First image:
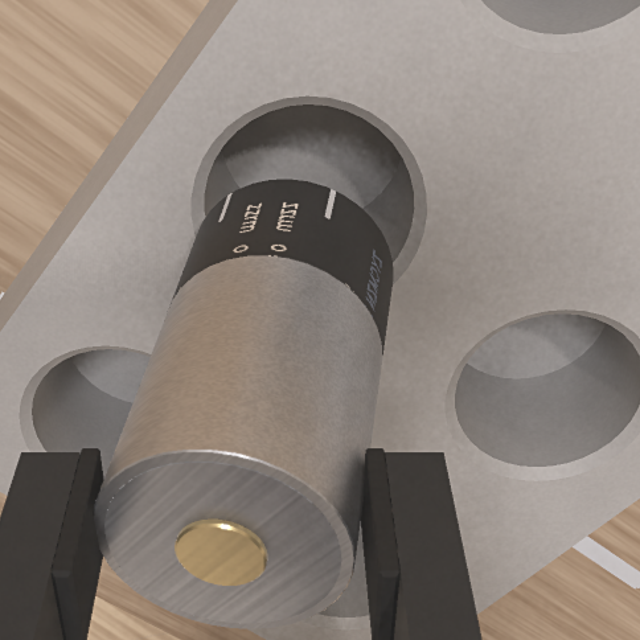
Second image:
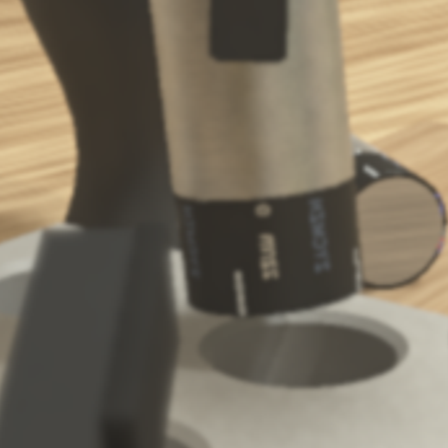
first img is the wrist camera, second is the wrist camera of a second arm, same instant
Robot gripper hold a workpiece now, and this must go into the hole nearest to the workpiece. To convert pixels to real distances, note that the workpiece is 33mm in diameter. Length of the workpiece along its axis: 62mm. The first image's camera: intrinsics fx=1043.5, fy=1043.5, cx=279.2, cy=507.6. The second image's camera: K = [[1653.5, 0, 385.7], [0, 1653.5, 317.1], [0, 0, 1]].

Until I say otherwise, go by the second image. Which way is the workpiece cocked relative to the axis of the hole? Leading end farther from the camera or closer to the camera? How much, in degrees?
closer, 6°

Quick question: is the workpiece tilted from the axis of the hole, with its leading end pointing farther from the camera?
no

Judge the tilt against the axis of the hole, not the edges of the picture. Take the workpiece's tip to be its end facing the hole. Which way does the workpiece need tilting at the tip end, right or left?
Left

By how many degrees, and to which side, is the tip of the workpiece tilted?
6° to the right

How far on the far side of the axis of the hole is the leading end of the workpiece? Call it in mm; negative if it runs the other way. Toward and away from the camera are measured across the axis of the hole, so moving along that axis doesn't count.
+2.1

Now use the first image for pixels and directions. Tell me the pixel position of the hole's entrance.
(308, 215)

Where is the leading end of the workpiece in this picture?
(292, 270)

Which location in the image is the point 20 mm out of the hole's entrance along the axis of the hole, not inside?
(305, 274)

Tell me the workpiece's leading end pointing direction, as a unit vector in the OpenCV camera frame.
[0.15, -0.72, 0.68]

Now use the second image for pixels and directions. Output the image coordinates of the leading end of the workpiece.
(276, 293)

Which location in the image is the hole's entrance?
(303, 346)

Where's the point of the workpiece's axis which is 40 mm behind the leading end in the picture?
(253, 78)

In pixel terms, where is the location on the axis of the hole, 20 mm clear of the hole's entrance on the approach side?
(303, 244)

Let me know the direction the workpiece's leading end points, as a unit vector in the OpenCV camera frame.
[0.08, 0.96, 0.26]

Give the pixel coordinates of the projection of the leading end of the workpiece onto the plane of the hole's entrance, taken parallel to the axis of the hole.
(276, 342)

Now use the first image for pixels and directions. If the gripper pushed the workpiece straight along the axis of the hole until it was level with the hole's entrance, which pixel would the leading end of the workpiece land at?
(294, 242)
